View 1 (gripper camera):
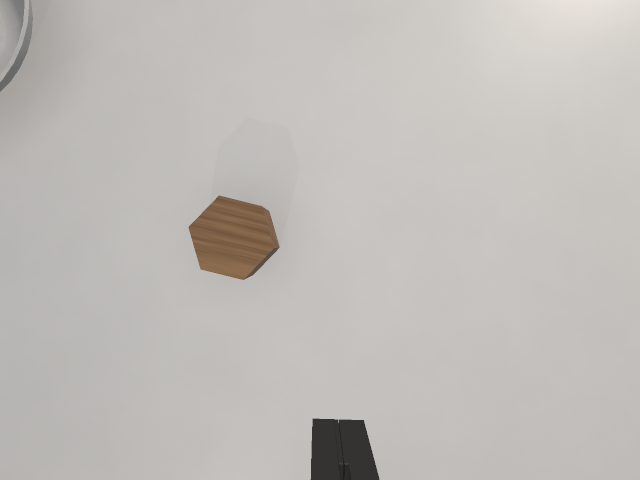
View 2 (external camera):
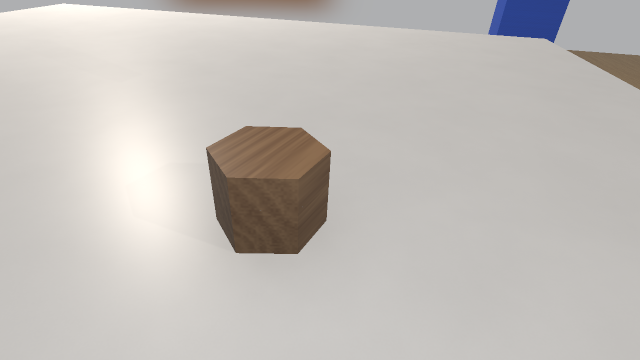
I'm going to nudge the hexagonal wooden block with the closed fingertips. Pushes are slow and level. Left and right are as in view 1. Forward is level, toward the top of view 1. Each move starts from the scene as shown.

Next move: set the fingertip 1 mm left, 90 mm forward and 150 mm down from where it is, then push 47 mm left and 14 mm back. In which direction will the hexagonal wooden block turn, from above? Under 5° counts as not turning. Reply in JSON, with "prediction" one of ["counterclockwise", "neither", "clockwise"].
{"prediction": "neither"}

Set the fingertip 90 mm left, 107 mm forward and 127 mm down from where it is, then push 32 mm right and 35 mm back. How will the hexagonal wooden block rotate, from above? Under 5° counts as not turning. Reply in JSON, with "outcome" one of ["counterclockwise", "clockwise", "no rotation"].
{"outcome": "clockwise"}

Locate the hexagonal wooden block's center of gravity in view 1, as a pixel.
(237, 238)

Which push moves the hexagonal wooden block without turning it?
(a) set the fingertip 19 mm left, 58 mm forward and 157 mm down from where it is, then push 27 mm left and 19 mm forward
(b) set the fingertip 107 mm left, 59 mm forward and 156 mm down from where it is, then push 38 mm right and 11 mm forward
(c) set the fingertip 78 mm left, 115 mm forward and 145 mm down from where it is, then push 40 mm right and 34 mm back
(b)

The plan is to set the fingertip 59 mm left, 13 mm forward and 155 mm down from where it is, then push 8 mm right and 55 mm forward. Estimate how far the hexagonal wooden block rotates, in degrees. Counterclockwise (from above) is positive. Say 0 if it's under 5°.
19

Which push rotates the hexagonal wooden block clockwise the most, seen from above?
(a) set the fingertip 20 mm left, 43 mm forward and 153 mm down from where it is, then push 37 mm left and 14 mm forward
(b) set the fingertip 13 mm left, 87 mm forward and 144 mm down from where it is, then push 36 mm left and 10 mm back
(a)

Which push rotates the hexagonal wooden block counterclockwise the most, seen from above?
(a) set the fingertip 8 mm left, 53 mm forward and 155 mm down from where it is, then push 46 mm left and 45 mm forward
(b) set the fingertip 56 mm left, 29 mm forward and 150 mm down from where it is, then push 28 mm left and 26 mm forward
(a)

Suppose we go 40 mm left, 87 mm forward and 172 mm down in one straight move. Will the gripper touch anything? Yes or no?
Yes
